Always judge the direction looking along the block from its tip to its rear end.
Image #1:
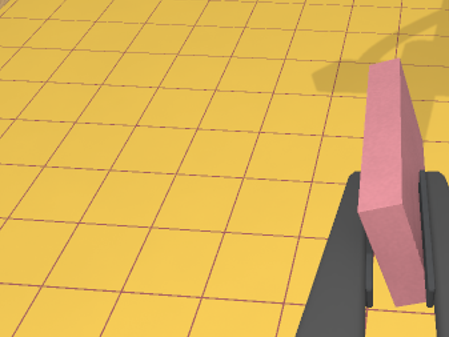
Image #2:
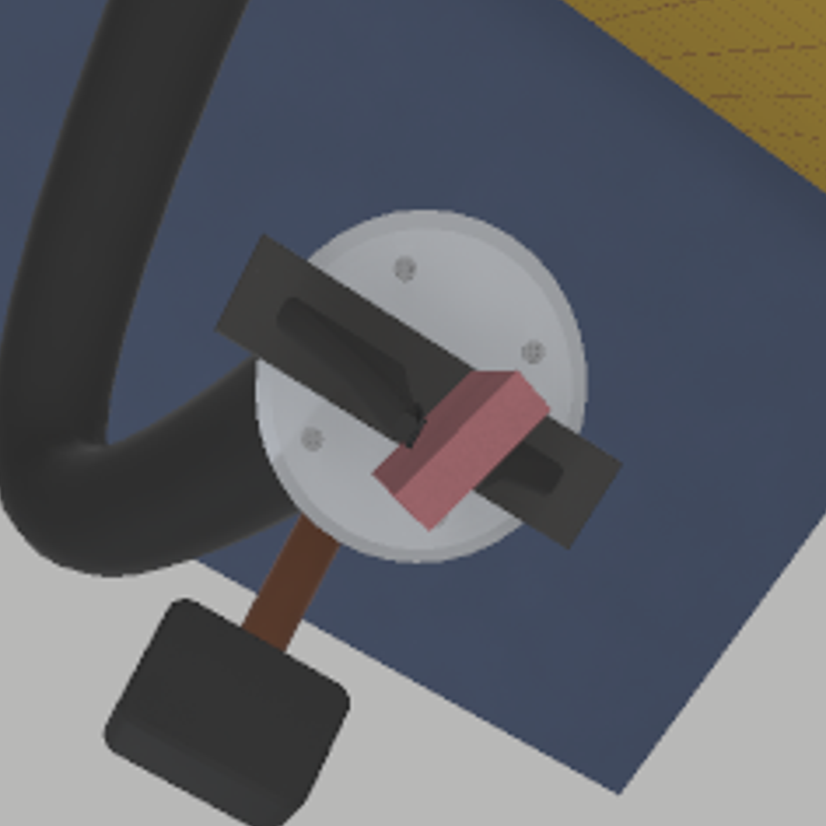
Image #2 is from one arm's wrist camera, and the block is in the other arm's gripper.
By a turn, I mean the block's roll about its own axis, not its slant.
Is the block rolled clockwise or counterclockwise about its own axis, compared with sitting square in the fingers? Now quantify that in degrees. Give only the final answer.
Clockwise, 15 deg
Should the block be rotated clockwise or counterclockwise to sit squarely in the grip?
Counterclockwise
